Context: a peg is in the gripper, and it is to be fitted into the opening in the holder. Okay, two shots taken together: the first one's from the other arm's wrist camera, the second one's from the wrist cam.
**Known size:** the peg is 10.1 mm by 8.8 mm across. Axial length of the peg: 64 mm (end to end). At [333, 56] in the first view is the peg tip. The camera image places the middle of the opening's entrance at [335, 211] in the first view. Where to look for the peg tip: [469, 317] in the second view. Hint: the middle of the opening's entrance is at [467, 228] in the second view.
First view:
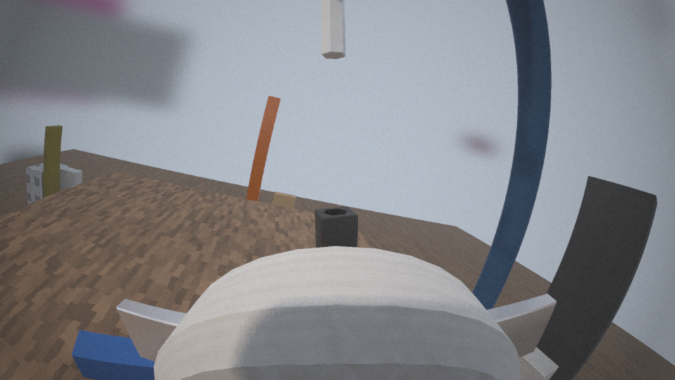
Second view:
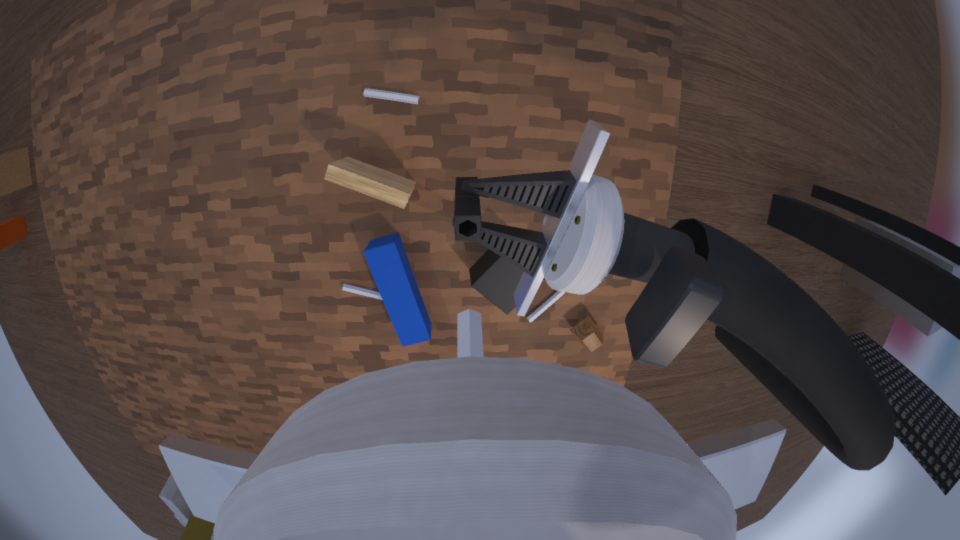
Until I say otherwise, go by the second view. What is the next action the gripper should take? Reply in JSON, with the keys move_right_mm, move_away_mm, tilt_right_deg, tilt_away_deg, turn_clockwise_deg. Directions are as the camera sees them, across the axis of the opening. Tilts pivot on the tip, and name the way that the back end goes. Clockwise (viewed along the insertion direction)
{"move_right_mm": 0.3, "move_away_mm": 0.2, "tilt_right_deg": 0, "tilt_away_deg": 0, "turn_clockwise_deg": 0}
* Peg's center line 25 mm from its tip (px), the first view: [333, 4]
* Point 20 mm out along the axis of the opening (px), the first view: [334, 163]
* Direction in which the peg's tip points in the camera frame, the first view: [0.01, 0.98, 0.21]
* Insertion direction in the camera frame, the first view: [0.01, 0.98, 0.21]
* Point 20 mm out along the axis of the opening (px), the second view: [468, 250]
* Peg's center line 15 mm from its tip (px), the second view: [470, 347]
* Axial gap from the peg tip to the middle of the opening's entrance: 64.0 mm
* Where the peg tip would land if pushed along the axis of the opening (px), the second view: [467, 228]
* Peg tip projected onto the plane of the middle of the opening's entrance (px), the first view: [335, 211]
